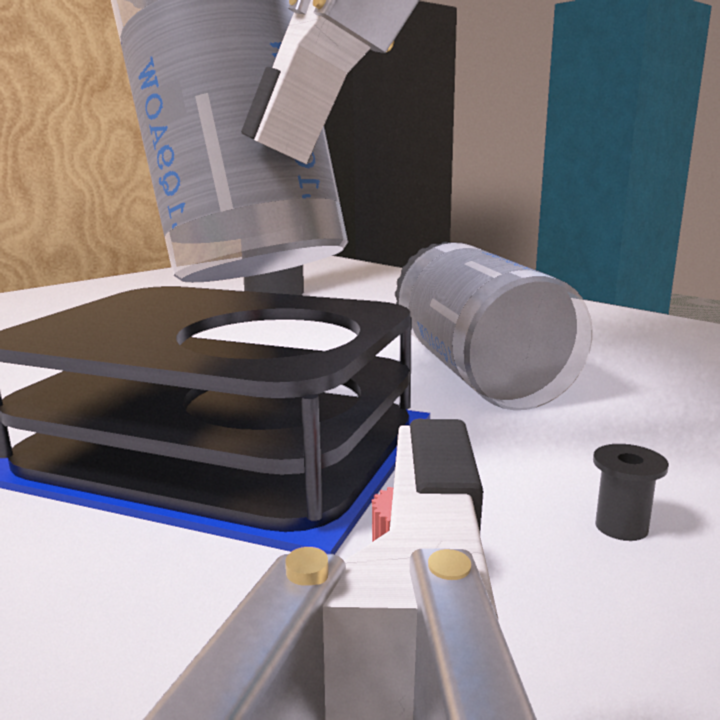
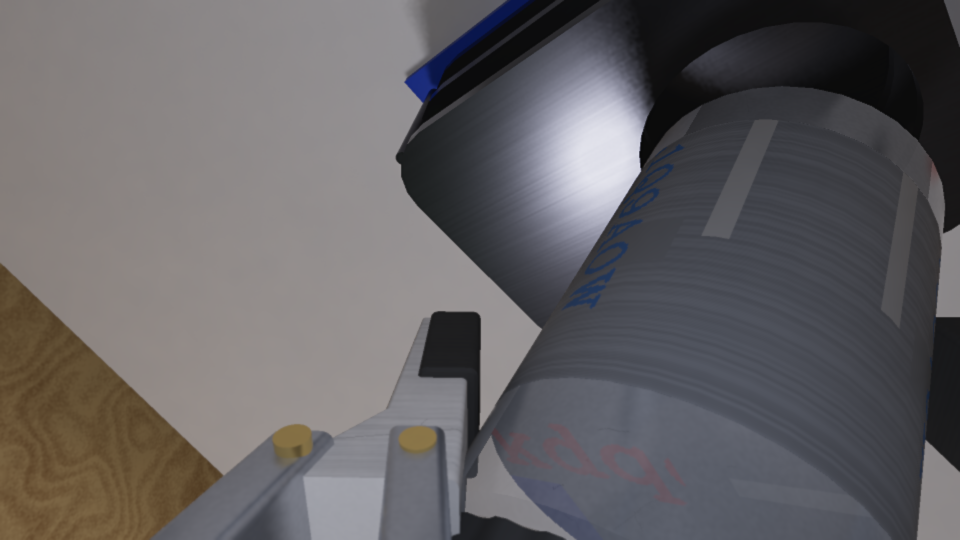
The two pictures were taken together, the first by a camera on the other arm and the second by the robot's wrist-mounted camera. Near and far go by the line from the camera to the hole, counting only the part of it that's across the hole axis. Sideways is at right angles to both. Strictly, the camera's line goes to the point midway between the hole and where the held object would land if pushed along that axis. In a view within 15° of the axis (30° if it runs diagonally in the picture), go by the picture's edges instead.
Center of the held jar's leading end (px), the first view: [263, 265]
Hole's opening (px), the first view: [269, 330]
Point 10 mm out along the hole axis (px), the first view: [267, 303]
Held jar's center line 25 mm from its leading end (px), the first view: [247, 194]
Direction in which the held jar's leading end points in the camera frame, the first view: [0.21, 0.98, 0.07]
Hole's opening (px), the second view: [770, 149]
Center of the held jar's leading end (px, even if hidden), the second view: [777, 206]
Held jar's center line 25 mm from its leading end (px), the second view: [751, 277]
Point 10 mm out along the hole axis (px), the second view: [776, 172]
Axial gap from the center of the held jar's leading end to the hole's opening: 23.5 mm
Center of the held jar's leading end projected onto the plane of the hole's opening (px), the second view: [763, 149]
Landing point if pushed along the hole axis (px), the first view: [267, 329]
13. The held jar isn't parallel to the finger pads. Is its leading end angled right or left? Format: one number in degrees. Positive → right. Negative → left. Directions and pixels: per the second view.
+29
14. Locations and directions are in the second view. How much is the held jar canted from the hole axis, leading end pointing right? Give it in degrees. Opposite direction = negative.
+18
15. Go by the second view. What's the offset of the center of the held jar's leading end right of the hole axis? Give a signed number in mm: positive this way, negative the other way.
-1.5
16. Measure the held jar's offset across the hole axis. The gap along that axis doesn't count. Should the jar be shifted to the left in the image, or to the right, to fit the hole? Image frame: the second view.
It should be shifted to the right.
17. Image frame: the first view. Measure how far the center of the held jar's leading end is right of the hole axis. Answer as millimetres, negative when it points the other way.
-0.8
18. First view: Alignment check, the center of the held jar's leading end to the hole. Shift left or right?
Right
